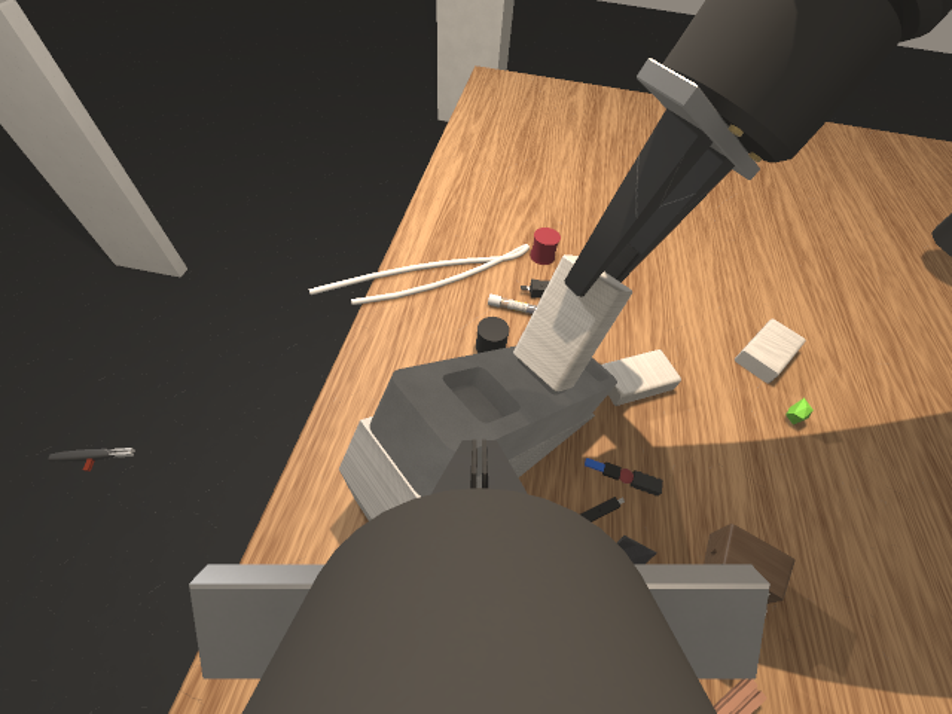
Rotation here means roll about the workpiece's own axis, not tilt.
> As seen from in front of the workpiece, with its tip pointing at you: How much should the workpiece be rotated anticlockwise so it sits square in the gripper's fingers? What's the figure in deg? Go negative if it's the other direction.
0
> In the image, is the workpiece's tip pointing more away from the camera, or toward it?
away
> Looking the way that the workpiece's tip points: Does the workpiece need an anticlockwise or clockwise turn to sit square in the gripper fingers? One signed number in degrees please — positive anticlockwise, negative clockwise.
0
